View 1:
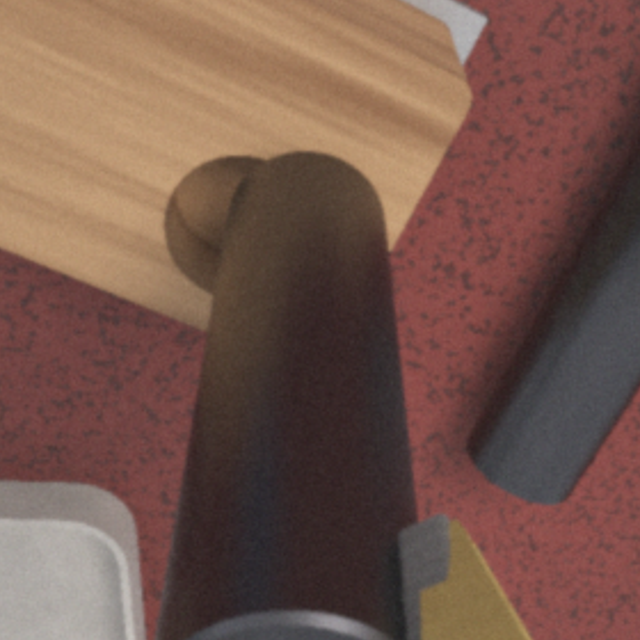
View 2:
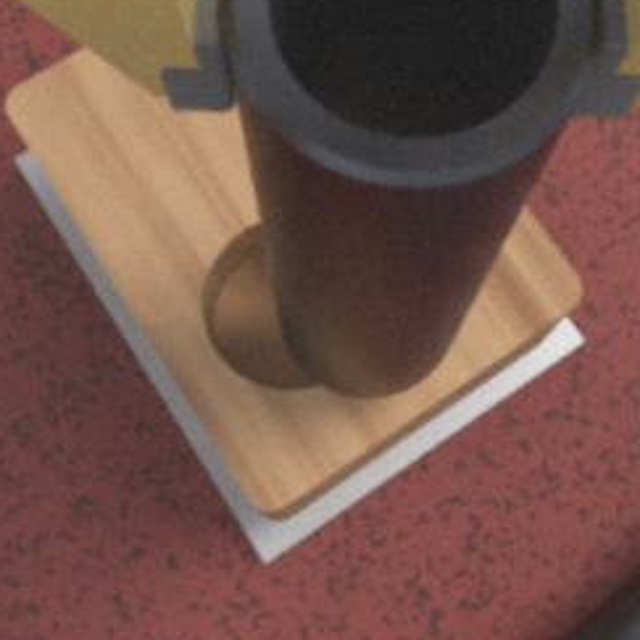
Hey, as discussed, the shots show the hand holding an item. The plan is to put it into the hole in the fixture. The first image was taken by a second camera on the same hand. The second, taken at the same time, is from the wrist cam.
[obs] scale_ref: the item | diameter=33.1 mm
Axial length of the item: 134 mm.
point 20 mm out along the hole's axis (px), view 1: (236, 272)
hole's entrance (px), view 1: (242, 231)
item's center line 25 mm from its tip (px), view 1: (304, 283)
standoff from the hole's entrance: 9.1 mm
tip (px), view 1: (306, 228)

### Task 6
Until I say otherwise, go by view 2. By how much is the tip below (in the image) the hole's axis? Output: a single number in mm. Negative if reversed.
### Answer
3.0
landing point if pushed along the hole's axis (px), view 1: (306, 211)
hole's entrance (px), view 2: (292, 301)
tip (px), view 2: (369, 308)
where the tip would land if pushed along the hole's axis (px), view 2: (367, 317)
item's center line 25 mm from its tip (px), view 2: (373, 278)
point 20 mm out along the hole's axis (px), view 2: (289, 277)

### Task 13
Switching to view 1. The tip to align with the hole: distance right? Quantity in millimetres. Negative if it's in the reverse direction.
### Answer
-13.4
